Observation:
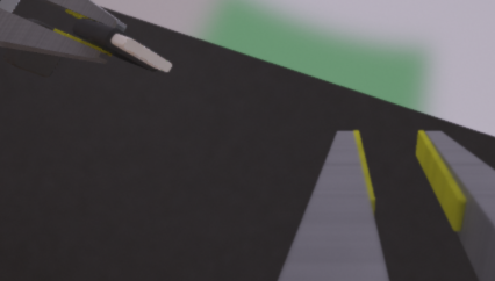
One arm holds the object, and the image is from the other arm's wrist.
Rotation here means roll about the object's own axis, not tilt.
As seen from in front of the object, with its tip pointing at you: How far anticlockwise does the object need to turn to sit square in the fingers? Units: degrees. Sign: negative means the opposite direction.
3

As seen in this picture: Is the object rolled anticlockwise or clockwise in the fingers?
clockwise
